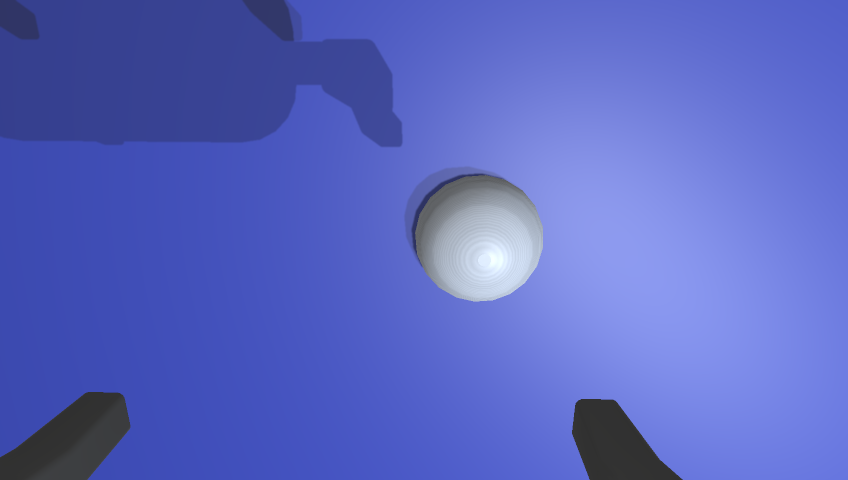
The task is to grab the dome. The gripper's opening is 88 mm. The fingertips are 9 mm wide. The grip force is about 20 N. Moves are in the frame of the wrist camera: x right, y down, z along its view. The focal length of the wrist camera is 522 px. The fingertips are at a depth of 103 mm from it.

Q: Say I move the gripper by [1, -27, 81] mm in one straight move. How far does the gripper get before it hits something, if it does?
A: All the way

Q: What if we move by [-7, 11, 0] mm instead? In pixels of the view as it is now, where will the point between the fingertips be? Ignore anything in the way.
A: [312, 470]
